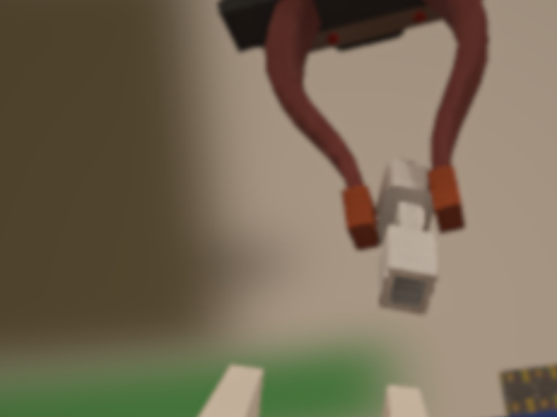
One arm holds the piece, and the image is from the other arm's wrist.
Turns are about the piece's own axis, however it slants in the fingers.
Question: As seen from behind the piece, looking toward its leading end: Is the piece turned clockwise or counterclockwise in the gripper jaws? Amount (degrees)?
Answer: counterclockwise, 26°
